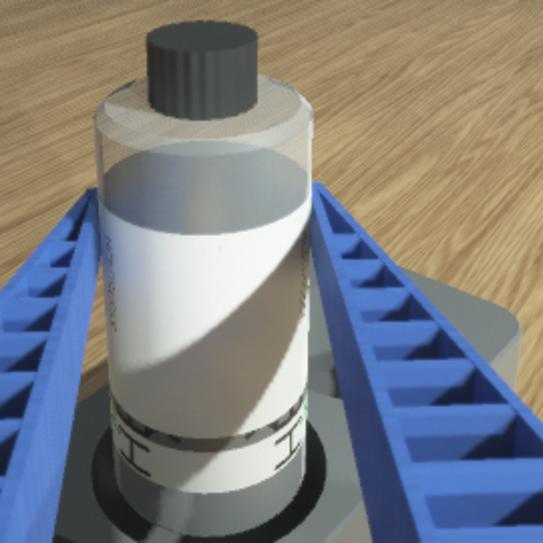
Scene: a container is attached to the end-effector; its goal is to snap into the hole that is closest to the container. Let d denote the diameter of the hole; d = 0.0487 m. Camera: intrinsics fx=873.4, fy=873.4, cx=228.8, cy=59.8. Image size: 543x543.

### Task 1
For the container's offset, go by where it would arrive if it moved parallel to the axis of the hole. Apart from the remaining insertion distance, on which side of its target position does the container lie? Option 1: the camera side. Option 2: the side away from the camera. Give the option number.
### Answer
1
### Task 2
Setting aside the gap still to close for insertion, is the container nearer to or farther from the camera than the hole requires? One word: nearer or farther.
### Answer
nearer
